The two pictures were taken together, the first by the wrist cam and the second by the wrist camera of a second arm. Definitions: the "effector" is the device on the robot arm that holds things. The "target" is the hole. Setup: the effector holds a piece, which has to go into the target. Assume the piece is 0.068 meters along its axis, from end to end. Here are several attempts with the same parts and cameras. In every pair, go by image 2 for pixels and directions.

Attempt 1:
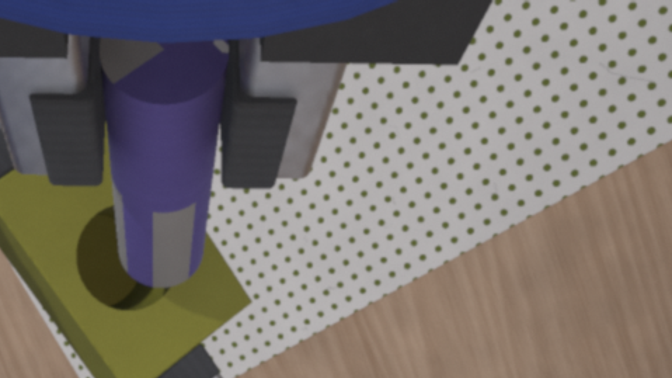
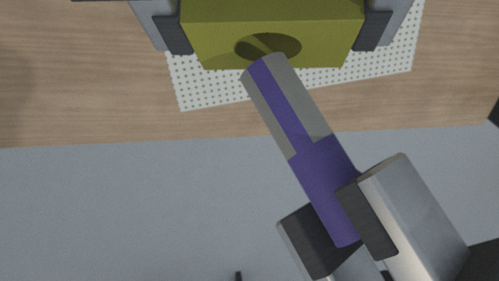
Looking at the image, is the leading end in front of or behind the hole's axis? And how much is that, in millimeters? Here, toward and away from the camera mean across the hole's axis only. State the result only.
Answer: 6.4 mm behind
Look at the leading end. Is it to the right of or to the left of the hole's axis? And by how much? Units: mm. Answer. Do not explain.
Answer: 2.0 mm left
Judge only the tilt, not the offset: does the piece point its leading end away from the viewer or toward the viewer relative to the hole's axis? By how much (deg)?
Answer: 1 degree away
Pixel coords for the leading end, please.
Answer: (262, 68)
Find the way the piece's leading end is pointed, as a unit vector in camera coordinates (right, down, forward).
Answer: [-0.49, -0.84, 0.22]

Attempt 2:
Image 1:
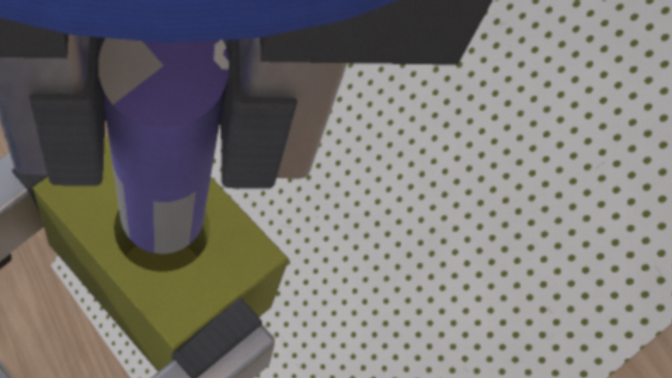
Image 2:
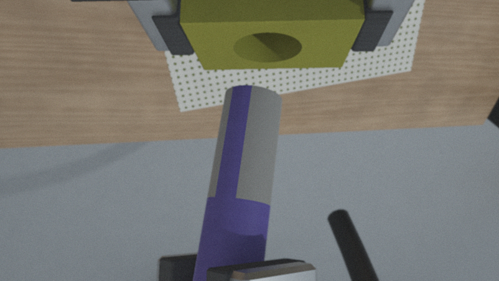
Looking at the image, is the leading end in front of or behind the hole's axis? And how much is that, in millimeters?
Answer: 4.0 mm in front
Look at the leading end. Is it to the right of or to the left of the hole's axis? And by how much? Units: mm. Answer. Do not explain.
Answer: 5.0 mm left
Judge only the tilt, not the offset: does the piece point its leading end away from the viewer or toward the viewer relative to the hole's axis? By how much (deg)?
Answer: 6 degrees away
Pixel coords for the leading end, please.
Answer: (253, 97)
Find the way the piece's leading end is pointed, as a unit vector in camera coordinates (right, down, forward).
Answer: [0.11, -0.93, 0.34]

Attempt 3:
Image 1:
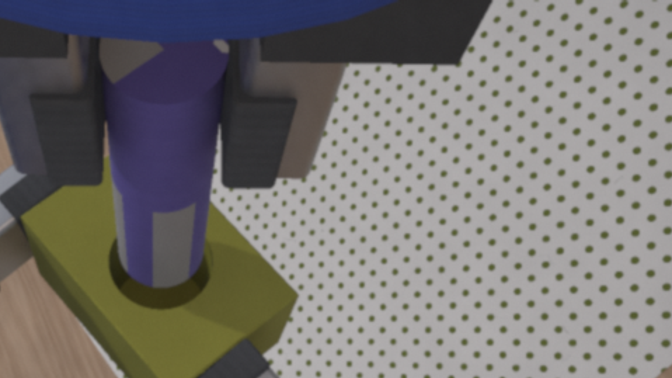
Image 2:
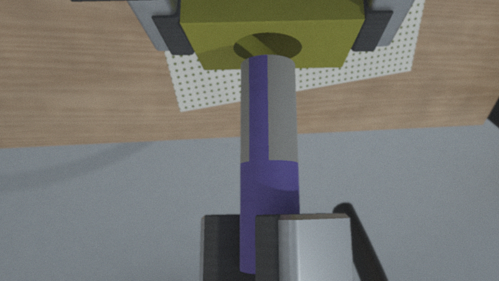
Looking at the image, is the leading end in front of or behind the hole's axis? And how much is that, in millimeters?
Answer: 0.0 mm
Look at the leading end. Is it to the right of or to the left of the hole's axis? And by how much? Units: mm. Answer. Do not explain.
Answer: 0.0 mm
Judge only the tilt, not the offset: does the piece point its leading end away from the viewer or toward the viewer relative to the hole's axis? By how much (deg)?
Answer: 0 degrees
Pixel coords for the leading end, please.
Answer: (267, 66)
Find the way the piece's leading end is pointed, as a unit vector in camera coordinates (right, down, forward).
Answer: [-0.01, -0.97, 0.24]
